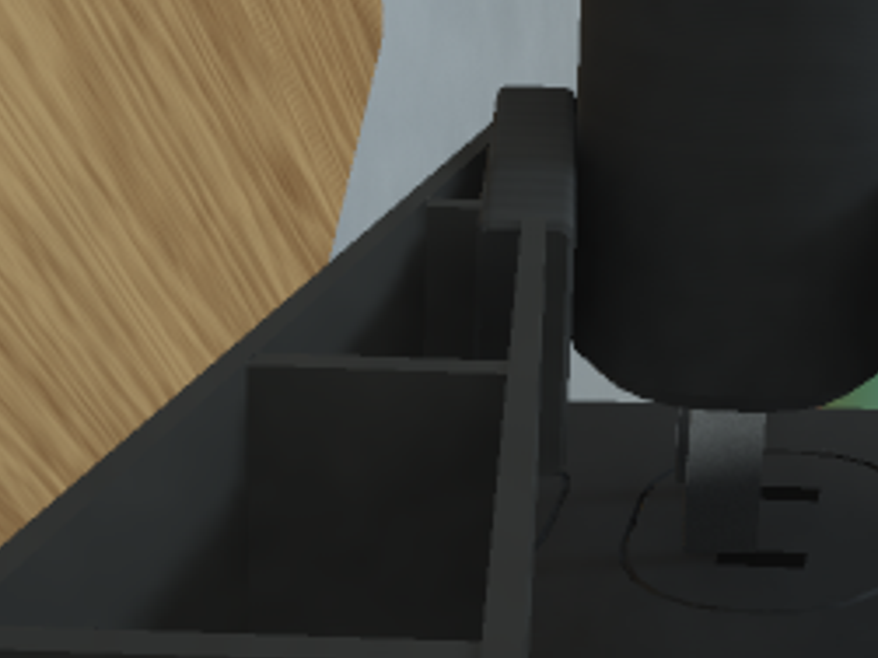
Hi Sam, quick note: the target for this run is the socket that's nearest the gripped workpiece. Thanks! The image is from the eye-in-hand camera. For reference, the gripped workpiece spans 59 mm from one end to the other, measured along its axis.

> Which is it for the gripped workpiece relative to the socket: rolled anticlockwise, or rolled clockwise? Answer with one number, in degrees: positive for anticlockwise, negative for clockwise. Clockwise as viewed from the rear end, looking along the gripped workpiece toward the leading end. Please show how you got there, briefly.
Across its leading end, its midline runs from [678, 514] to [749, 516]
Matched to the socket, that would run from [678, 510] to [748, 520]
So it's rolled about 12° anticlockwise
=> 12

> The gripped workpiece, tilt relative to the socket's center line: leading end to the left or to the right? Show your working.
Leading end at [713, 515]
30 mm back along its center line: [733, 196]
If it were straight, that would be at [699, 192]
The difference has a component of 34.3 px to the right
At about 11.74 px/mm, that's 34.3 / 11.74 = 2.9 mm
Its rear end leans asin(2.9 / 30) = 6° that way, so its leading end points to the left
=> left

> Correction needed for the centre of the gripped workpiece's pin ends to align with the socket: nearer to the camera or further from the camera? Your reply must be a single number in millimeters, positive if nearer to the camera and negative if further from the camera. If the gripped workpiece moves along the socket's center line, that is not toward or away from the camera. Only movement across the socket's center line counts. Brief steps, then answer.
Leading end at [713, 515], socket at [769, 524]
Gap along the axis ≈ 0.7 mm
Pushed straight in, it lands at [714, 522]
Its miss has a component of 3.6 px further from the camera
Scale that way ≈ 5.16 px/mm
Offset = 3.6 / 5.16 = 0.7 mm
=> 0.7

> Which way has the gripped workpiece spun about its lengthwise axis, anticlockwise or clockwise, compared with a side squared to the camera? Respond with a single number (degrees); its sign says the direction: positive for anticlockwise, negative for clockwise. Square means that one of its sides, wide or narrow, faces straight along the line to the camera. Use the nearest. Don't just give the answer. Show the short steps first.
Across its leading end, its midline runs from [678, 514] to [749, 516]
Square to the camera, that would run from [678, 512] to [749, 518]
So it's rolled about 5° anticlockwise
=> 5
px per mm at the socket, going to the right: 11.3
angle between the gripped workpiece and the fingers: 90°
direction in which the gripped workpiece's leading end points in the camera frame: [-0.04, 0.96, 0.26]
